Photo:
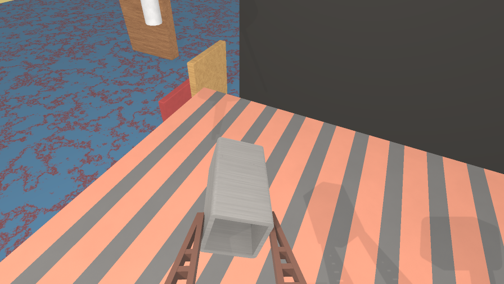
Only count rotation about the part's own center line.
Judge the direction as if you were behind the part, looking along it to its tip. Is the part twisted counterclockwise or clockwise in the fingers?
Clockwise
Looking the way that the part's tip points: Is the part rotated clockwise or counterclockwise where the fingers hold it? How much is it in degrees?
15.6° clockwise
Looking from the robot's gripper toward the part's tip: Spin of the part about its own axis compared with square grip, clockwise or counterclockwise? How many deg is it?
15.6° clockwise
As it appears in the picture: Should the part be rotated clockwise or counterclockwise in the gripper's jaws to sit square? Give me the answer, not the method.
Counterclockwise
